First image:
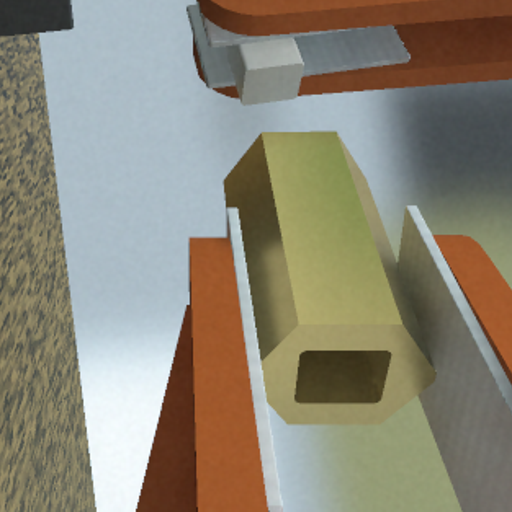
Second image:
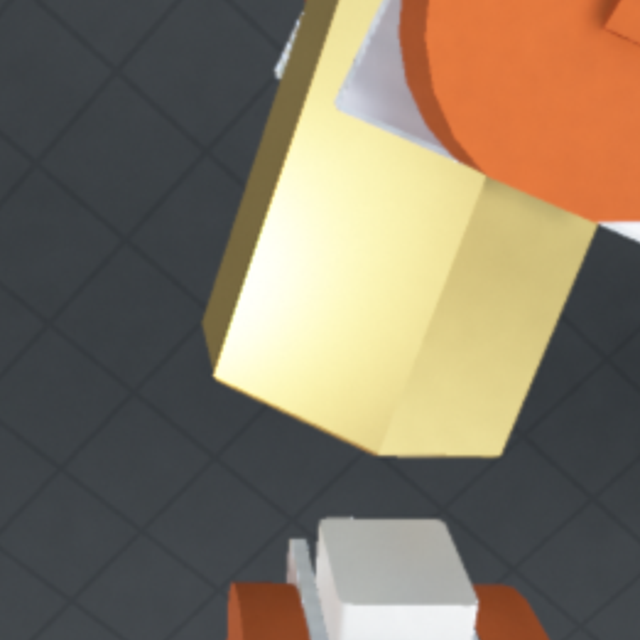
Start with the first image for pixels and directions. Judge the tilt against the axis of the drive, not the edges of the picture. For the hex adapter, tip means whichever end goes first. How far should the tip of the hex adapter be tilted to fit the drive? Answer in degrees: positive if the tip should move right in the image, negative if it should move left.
-3°
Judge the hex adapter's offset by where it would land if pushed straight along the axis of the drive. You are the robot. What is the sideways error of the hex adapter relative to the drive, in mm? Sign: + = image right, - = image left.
-1 mm
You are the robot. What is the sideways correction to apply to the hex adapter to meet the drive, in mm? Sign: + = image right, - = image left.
+1 mm
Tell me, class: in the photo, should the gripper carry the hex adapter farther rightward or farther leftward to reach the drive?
It should carry it farther rightward.
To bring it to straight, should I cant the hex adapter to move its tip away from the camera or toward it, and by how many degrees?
Tip toward the camera, 19°
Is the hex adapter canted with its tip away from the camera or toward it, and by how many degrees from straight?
Tip away from the camera, 19°
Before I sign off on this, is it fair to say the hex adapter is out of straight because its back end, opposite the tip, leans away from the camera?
No
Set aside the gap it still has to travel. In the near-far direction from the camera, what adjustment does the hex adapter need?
Move it nearer the camera.
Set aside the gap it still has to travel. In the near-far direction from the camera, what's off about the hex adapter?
It's too far from the camera.
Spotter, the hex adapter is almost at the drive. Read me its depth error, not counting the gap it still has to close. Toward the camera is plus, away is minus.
-5 mm
